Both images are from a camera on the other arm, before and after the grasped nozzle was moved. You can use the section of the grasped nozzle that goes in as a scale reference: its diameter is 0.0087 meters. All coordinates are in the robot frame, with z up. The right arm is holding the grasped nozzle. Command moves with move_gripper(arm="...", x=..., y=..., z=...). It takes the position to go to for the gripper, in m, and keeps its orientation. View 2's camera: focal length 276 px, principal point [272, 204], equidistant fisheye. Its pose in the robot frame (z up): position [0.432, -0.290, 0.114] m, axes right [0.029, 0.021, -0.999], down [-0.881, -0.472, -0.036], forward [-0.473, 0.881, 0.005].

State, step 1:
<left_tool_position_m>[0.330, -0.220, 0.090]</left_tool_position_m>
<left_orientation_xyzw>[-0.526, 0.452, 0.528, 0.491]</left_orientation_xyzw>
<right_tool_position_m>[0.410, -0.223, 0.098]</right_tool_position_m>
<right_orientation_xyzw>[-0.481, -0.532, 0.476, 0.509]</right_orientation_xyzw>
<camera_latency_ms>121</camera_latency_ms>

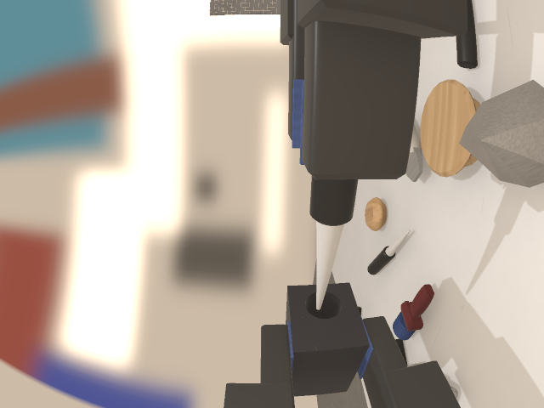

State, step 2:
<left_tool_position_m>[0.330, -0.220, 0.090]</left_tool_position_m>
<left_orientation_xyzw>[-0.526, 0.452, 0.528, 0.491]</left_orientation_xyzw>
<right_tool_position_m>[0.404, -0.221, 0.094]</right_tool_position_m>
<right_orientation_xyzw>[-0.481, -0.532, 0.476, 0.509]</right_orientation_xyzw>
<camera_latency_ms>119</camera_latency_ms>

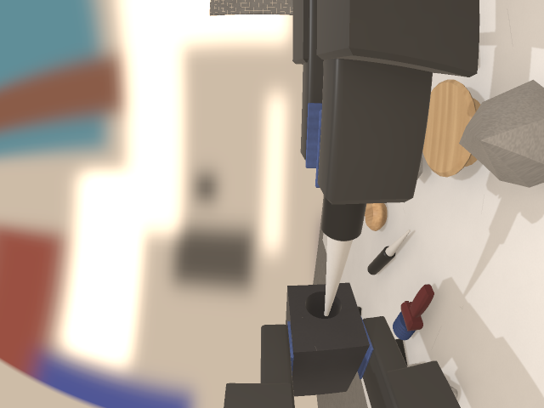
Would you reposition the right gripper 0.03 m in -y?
move_gripper(arm="right", x=0.404, y=-0.251, z=0.094)
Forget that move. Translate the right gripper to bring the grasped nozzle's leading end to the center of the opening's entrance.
move_gripper(arm="right", x=0.404, y=-0.215, z=0.094)
